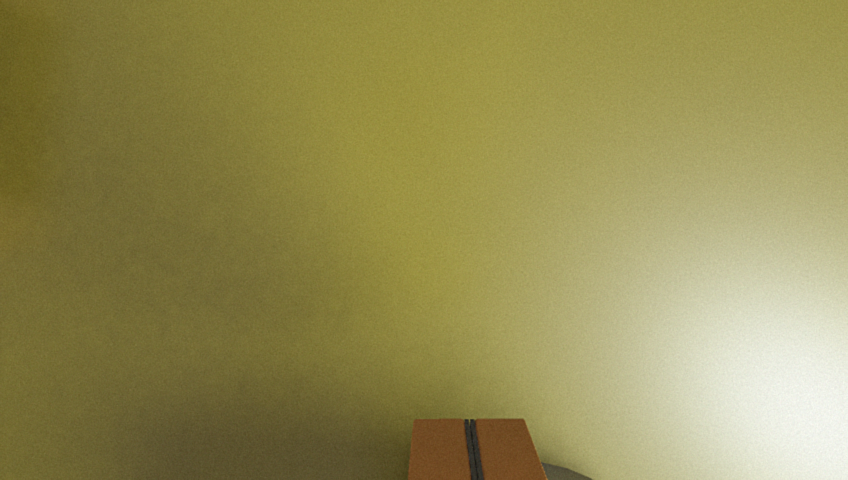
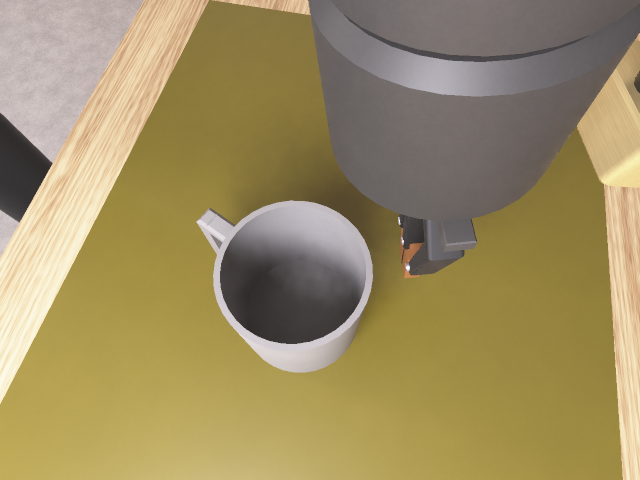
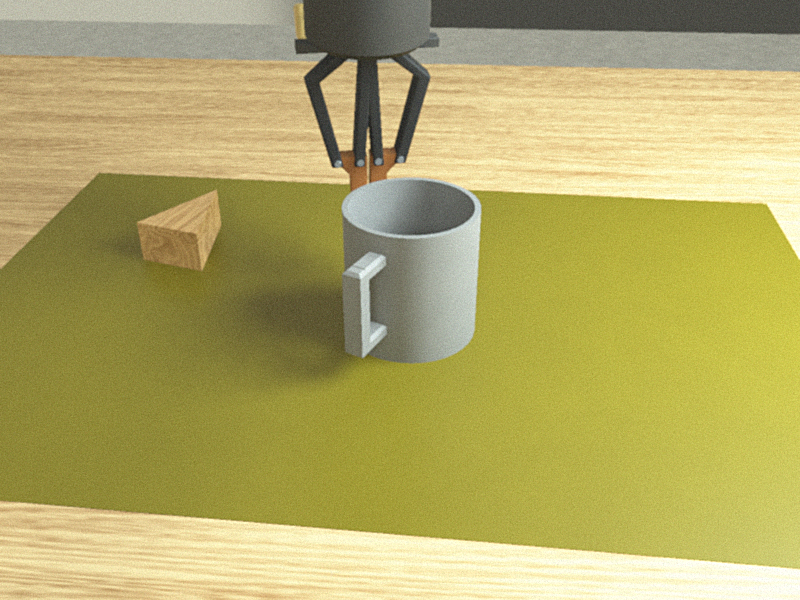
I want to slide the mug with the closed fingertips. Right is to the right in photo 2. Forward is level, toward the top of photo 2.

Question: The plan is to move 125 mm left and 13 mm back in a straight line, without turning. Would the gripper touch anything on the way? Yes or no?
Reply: Yes
